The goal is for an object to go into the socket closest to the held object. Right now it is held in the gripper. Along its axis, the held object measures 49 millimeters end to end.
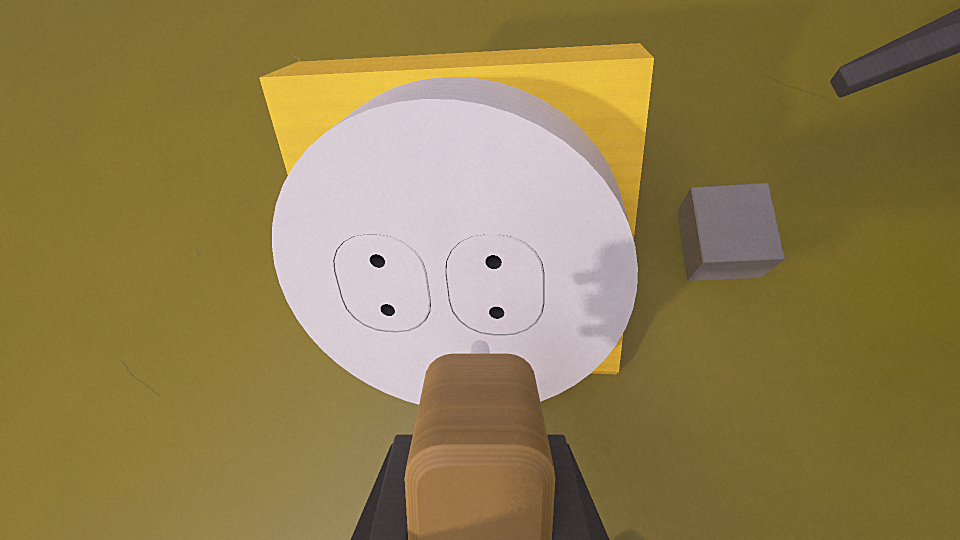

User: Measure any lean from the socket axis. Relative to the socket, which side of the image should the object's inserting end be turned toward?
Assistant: Right
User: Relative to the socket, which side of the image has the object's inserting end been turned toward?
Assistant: Left
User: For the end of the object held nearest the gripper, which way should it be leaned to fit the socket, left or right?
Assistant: left
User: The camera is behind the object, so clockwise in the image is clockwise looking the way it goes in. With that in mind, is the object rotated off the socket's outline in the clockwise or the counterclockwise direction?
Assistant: It's rotated off in the clockwise direction.
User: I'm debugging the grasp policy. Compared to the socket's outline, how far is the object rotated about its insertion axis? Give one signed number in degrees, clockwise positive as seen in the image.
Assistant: 3°
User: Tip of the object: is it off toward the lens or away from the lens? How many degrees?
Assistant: Away from the lens, 15°
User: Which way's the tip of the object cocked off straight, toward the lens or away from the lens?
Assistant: Away
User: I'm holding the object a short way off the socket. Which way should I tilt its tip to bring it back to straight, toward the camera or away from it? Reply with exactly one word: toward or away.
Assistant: toward
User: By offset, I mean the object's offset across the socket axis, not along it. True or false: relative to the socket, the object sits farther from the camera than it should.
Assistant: True
